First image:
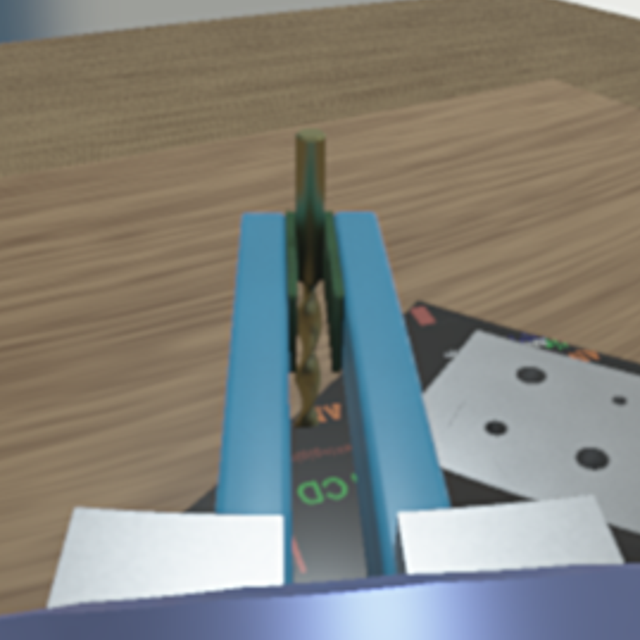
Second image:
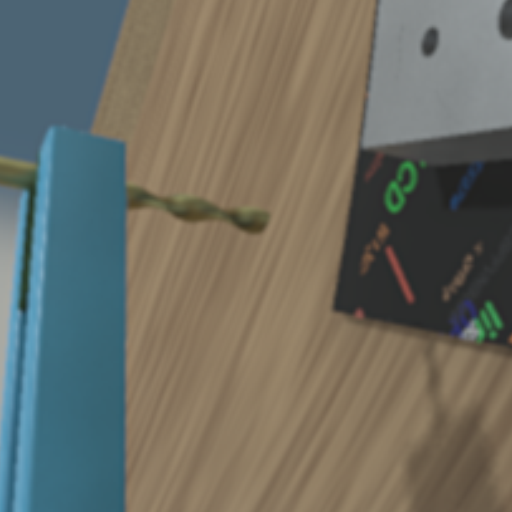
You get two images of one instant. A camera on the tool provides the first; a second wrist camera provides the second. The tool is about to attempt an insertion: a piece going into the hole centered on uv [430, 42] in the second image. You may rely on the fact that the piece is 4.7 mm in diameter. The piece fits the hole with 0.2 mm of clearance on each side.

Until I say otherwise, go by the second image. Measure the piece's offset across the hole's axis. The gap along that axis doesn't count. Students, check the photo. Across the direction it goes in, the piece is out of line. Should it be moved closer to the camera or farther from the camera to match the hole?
Closer

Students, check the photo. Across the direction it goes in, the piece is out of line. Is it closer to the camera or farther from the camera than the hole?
Farther

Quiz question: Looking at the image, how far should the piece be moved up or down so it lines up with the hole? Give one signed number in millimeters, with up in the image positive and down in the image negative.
+35.9 mm
